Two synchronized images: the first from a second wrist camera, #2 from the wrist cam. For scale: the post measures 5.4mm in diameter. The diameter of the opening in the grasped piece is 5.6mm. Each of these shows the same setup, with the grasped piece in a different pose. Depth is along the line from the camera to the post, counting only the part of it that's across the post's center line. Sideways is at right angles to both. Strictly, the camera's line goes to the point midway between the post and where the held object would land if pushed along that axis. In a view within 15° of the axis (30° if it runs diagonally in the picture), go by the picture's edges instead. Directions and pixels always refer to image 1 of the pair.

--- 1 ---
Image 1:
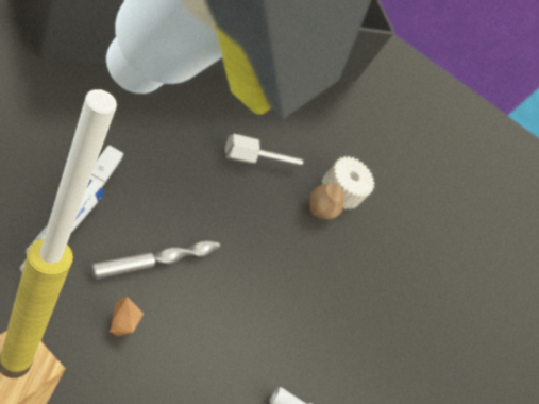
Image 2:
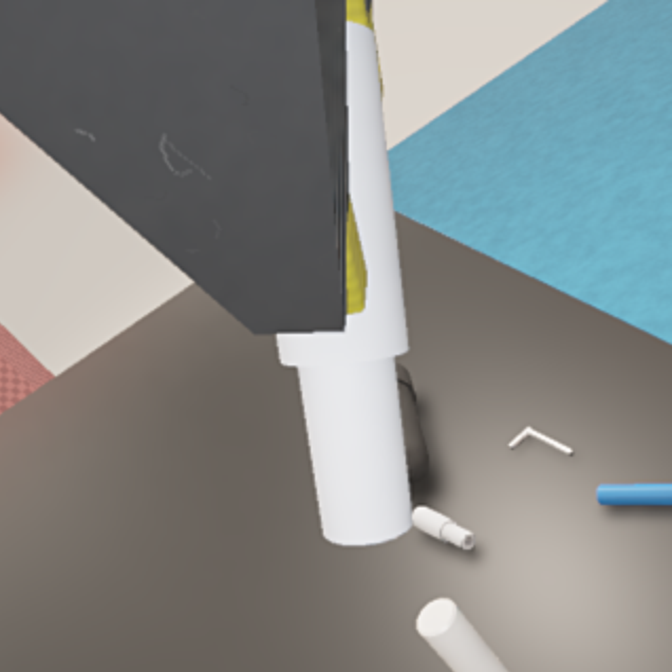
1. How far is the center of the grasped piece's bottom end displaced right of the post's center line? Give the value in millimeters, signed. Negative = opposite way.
4
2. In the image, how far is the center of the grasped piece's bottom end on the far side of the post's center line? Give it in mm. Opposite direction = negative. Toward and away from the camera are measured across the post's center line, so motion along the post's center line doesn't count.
-1
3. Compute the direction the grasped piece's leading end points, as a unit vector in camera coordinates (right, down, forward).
[-0.48, -0.07, 0.87]
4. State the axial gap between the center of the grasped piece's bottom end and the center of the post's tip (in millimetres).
13 mm

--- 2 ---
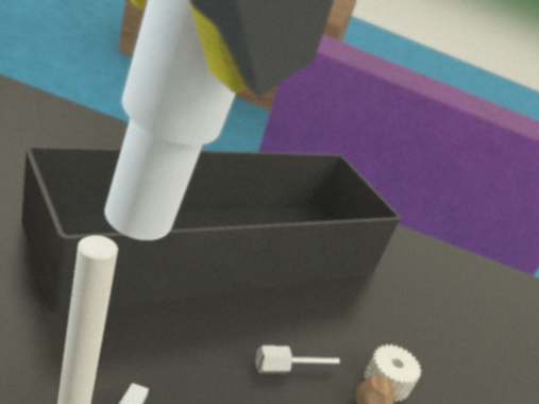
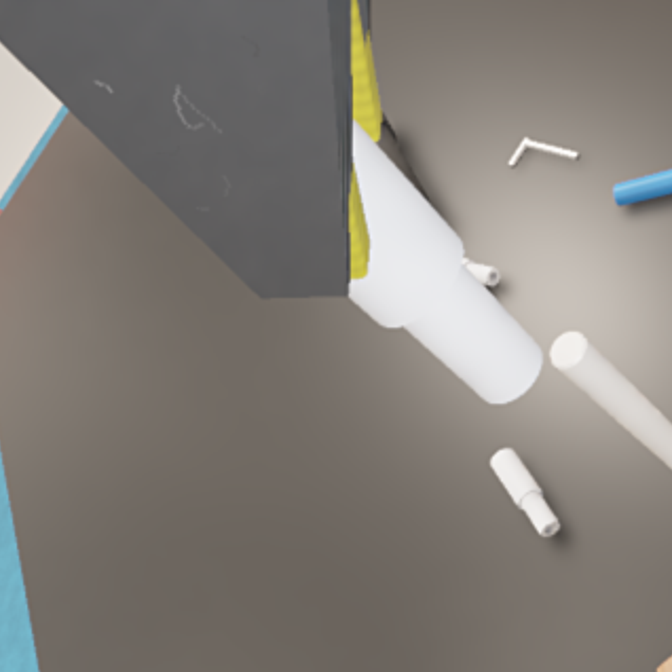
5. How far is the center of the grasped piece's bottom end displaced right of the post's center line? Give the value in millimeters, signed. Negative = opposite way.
5
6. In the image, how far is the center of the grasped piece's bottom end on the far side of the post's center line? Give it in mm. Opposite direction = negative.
6
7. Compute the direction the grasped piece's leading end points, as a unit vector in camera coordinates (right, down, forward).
[-0.43, 0.68, 0.59]
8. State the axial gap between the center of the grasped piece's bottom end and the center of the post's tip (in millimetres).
2 mm

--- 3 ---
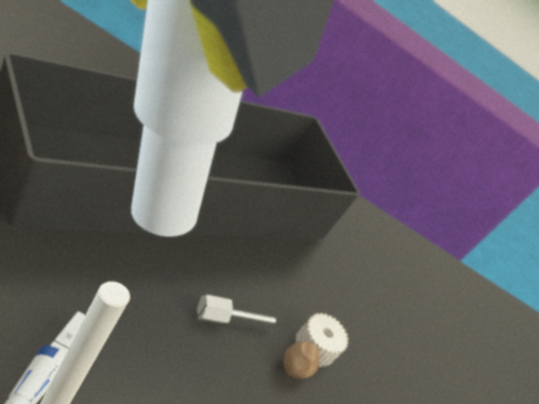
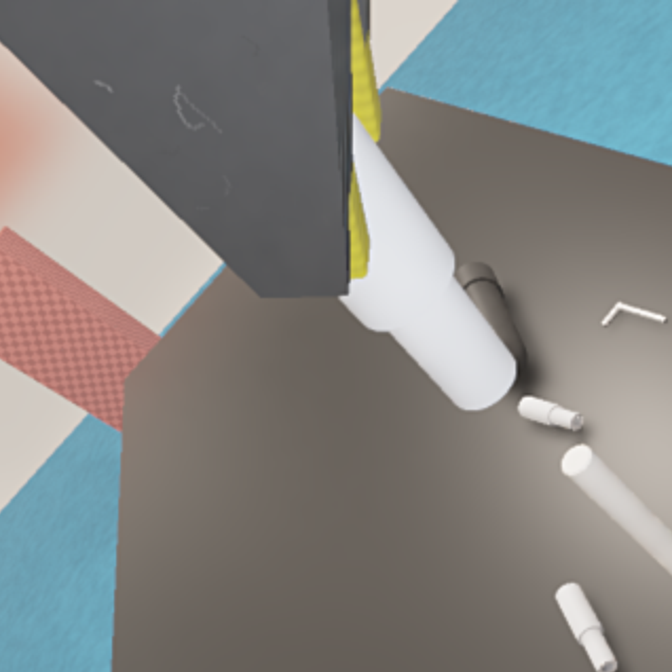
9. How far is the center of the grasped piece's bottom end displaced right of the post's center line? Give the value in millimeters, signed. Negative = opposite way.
1
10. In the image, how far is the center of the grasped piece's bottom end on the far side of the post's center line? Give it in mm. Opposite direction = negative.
1
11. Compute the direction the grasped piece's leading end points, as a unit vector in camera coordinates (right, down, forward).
[-0.34, 0.66, 0.68]
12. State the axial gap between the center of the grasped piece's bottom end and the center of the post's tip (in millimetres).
21 mm

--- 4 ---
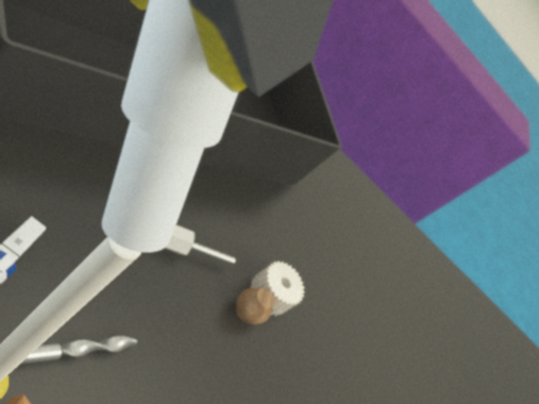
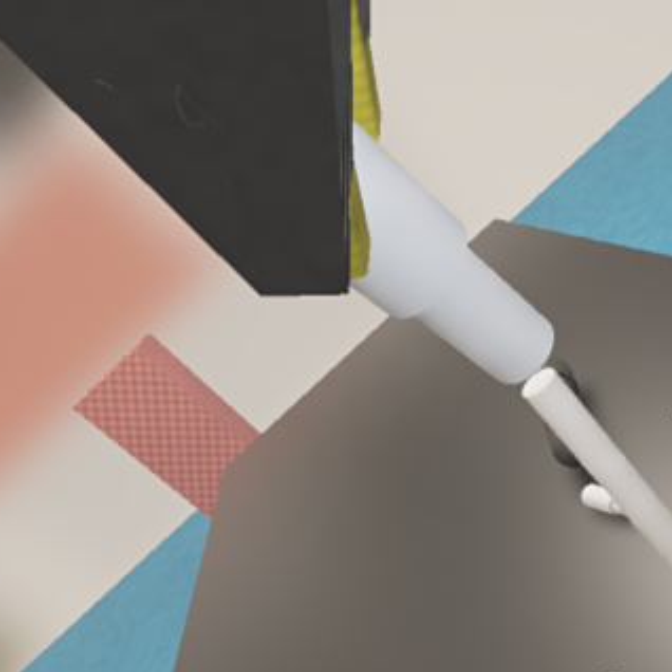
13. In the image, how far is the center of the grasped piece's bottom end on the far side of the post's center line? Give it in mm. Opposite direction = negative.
-1
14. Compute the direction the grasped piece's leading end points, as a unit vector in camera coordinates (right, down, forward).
[-0.42, 0.74, 0.52]
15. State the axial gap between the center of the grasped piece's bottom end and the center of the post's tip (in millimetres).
5 mm
